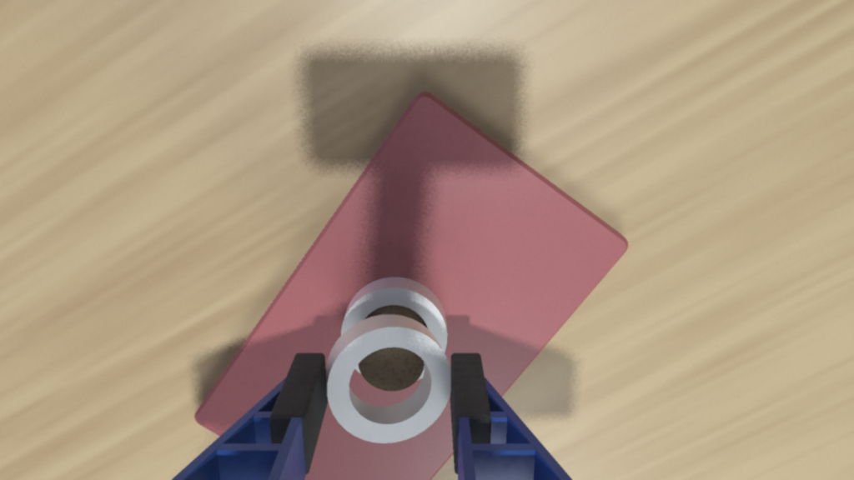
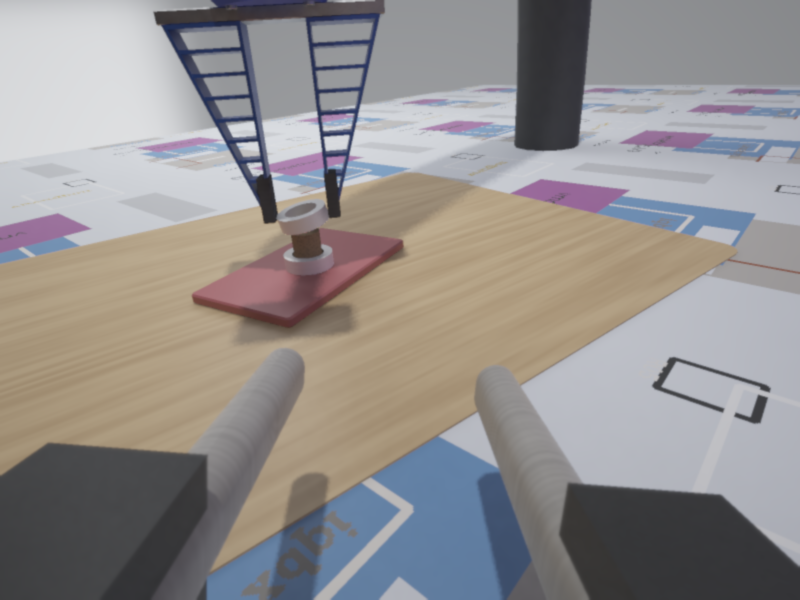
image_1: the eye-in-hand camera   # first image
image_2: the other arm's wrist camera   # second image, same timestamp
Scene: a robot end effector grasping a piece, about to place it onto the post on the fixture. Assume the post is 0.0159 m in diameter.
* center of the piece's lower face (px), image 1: (385, 370)
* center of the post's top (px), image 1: (391, 361)
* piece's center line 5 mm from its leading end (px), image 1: (388, 379)
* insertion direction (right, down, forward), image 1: [0.00, -0.28, 0.96]
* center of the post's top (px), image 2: (304, 230)
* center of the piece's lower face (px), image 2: (305, 223)
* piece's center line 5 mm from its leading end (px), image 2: (302, 215)
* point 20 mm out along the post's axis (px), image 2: (299, 195)
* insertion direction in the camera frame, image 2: [0.05, 0.89, 0.46]
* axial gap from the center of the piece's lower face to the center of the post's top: 4.0 mm
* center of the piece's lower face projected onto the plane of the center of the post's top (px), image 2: (306, 230)
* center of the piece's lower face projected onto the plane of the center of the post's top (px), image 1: (386, 361)
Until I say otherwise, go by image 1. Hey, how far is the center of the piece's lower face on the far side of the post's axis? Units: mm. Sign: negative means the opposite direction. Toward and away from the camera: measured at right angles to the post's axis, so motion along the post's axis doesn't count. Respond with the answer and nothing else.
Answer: 0.2
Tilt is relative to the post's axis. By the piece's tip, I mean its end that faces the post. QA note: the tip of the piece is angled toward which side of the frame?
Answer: Left
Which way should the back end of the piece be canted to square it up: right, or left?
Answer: It should be canted left.
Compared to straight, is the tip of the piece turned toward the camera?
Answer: No
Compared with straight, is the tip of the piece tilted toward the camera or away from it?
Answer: The tip is tilted 5.2° away from the camera.
